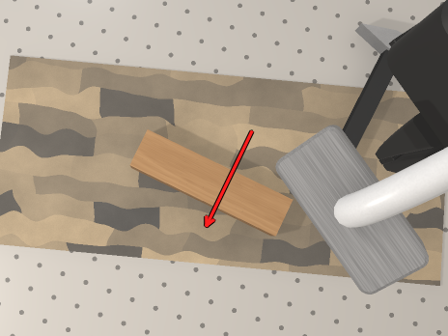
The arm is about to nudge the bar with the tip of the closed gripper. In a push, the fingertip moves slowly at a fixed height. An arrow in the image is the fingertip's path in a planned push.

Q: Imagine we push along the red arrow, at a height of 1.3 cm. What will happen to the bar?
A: It slides, and turns clockwise by about 45° (seen from above).
